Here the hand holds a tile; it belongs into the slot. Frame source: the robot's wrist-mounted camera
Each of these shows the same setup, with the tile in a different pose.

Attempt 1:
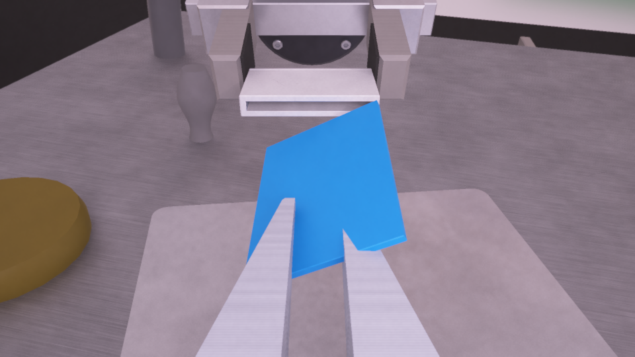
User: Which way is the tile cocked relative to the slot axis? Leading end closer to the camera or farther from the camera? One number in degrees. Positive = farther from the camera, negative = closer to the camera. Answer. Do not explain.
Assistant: -5
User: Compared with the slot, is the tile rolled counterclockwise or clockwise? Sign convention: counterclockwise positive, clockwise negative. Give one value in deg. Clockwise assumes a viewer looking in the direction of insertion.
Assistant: 27
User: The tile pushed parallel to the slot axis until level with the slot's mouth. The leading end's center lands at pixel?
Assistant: (320, 121)

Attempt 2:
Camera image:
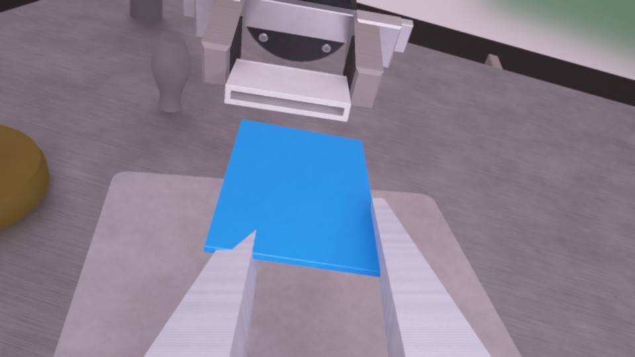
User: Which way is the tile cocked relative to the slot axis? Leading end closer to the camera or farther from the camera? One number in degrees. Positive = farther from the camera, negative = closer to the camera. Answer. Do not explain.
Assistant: 0
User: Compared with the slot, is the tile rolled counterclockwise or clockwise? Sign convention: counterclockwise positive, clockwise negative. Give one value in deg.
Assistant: -2
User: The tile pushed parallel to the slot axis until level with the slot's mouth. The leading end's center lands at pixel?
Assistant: (303, 106)
